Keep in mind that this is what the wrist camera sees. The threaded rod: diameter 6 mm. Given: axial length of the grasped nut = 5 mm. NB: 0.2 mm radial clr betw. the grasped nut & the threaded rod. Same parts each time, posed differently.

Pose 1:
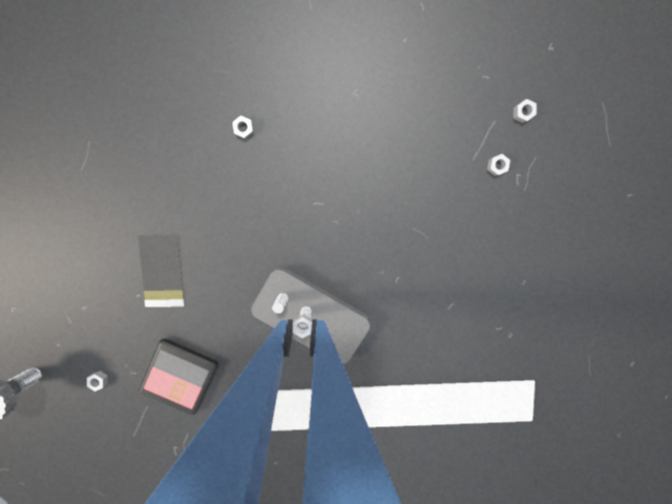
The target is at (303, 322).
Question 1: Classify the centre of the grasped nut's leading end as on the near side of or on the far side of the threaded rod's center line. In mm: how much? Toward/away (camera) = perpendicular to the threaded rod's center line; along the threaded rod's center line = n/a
0.0 mm

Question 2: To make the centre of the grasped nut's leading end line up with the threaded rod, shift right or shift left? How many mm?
0.0 mm

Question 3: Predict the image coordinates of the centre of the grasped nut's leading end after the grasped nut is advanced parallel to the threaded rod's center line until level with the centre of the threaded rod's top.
(303, 322)

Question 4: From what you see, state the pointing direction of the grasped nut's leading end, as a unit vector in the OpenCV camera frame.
[0.00, -0.16, 0.99]

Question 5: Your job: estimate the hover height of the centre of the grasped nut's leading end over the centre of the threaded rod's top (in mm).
2.4 mm

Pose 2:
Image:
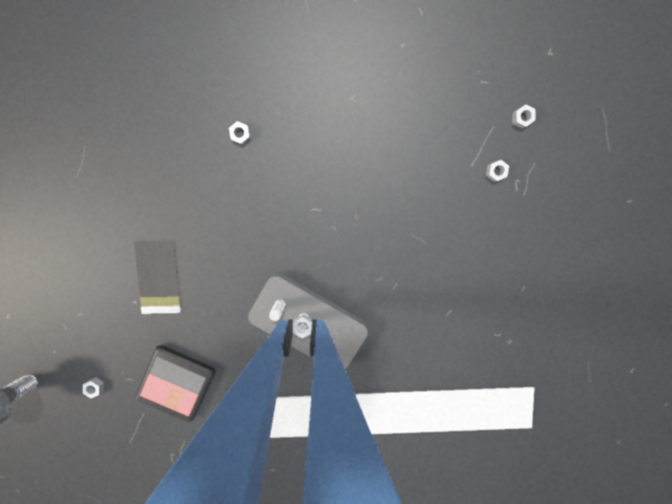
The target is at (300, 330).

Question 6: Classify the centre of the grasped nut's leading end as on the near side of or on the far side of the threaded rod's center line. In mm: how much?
near side, 3.7 mm

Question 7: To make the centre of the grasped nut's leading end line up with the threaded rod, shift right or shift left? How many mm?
left, 0.7 mm

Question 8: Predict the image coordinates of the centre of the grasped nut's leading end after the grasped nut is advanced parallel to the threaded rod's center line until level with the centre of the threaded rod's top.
(303, 324)

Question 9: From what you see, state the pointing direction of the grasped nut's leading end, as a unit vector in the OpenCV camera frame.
[0.03, -0.16, 0.99]

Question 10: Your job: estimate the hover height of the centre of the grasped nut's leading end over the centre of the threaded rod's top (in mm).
0.3 mm

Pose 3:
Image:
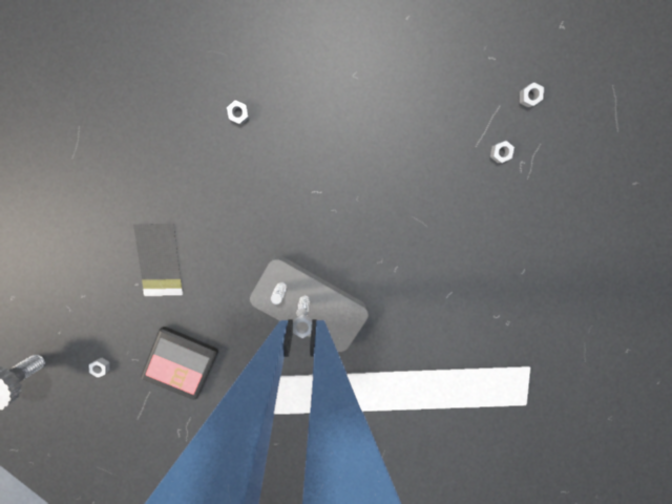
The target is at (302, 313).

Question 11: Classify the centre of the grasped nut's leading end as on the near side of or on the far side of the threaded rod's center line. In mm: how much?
far side, 4.4 mm

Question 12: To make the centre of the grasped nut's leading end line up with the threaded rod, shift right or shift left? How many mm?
left, 1.8 mm

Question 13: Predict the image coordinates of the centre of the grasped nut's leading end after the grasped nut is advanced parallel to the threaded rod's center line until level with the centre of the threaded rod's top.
(303, 321)

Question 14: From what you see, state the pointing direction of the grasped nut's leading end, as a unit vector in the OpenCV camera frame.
[0.00, -0.11, 0.99]

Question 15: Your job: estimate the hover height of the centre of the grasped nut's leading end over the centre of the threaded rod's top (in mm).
4.0 mm

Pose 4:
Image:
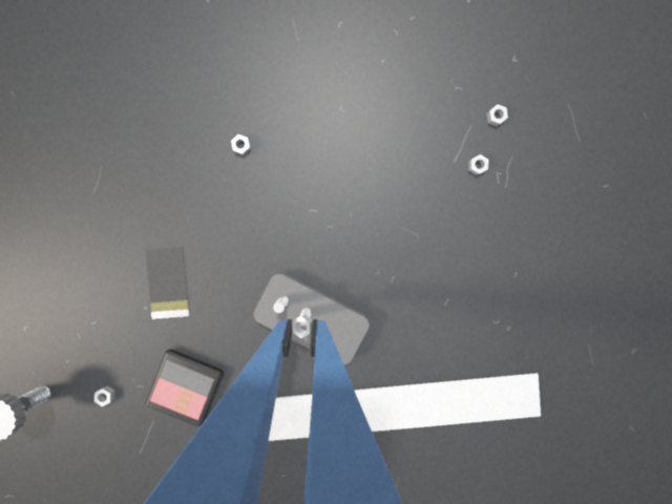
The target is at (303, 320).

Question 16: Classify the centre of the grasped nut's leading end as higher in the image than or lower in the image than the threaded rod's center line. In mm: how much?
higher, 0.1 mm

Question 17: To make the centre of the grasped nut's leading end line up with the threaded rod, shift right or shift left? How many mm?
left, 1.3 mm

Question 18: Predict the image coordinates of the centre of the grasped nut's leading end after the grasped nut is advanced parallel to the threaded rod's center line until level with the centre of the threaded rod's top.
(306, 320)

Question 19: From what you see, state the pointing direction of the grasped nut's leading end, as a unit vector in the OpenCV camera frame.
[0.33, -0.08, 0.94]

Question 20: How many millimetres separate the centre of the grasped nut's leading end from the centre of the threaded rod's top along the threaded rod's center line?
Can't tell exactly from nearly end-on: about 5 to 25 mm. A look from the side would help.

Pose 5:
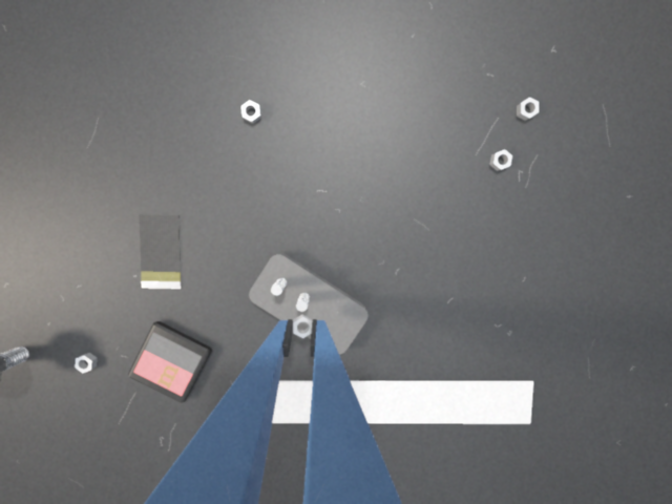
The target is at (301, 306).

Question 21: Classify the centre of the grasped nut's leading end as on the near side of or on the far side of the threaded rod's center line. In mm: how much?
far side, 9.1 mm

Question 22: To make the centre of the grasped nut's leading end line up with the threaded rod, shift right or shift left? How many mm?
left, 3.0 mm

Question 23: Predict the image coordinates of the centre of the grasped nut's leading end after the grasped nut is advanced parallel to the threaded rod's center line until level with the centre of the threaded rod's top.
(302, 324)

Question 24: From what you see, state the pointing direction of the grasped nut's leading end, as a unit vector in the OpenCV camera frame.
[-0.17, -0.10, 0.98]

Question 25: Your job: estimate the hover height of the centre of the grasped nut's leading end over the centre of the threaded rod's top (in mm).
0.9 mm
